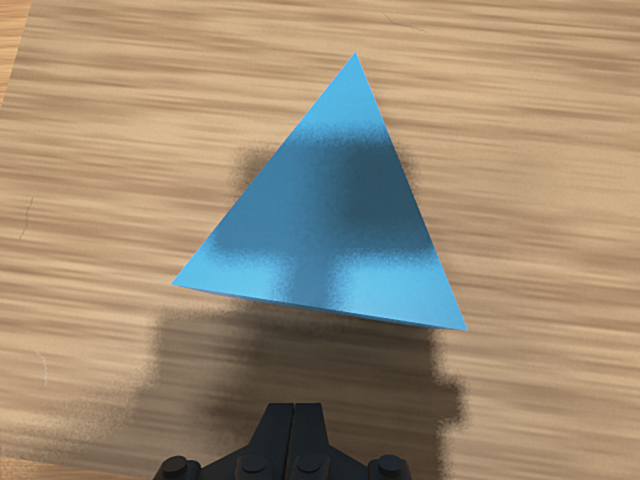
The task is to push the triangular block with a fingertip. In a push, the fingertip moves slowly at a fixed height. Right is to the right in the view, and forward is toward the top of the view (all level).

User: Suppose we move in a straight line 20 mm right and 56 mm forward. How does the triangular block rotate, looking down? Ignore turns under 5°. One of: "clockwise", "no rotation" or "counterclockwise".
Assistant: counterclockwise

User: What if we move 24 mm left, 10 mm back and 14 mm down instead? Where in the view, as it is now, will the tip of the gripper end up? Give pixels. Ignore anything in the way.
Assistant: [215, 458]

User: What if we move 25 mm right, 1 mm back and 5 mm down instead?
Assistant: [393, 433]
